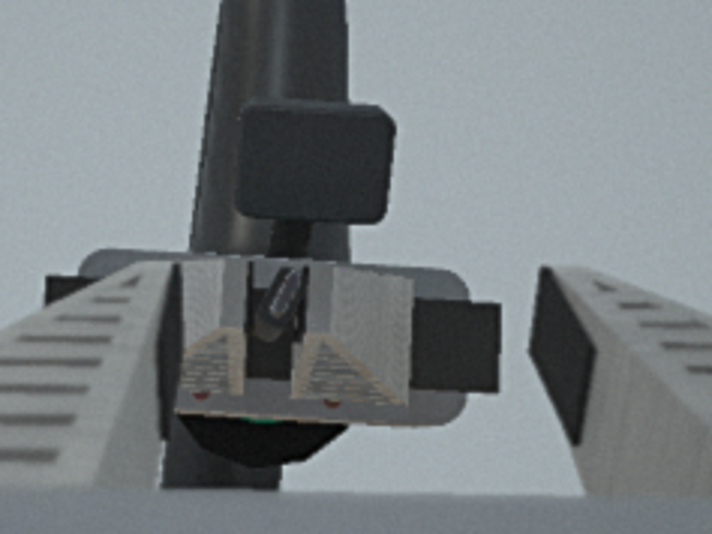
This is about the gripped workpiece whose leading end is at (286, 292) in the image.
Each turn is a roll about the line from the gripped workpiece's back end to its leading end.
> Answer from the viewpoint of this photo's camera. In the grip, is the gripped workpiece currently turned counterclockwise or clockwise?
clockwise
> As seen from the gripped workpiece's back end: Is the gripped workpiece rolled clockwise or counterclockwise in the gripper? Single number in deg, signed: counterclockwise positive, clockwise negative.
23.5
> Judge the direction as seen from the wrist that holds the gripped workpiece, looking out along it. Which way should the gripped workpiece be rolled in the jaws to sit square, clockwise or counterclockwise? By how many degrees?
clockwise, 23.5 degrees
